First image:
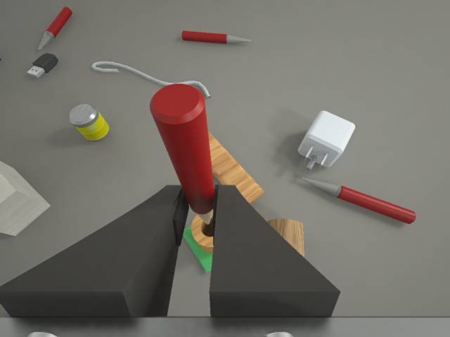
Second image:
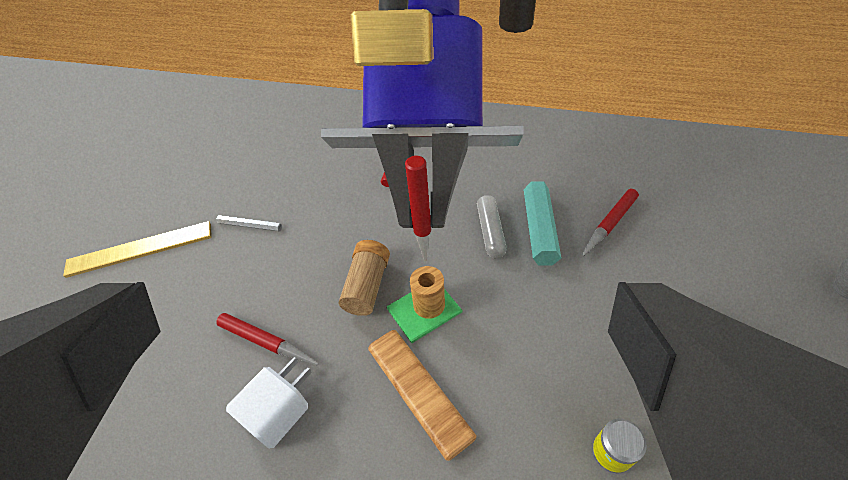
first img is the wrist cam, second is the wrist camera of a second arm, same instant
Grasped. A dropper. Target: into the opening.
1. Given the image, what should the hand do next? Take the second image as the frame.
Shift the dropper 2 mm toward the camera. Then guide it straight in.
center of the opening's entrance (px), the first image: [210, 227]
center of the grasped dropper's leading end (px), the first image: [207, 222]
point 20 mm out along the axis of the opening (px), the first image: [208, 218]
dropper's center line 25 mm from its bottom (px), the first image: [203, 207]
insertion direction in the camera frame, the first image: [0.00, 0.46, 0.89]
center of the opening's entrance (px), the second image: [426, 279]
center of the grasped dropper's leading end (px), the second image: [425, 259]
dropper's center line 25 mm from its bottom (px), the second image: [423, 236]
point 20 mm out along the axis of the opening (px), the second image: [425, 262]
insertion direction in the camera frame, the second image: [0.05, 0.61, 0.79]
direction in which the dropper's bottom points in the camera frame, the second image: [0.05, 0.59, 0.80]
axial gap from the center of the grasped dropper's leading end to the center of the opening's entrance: 20 mm
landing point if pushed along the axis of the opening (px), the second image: [427, 277]
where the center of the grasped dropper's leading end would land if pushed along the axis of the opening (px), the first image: [210, 230]

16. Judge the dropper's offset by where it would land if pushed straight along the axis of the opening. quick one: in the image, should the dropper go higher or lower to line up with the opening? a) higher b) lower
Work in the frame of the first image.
a

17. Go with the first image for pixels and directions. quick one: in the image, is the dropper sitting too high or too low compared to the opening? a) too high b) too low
b
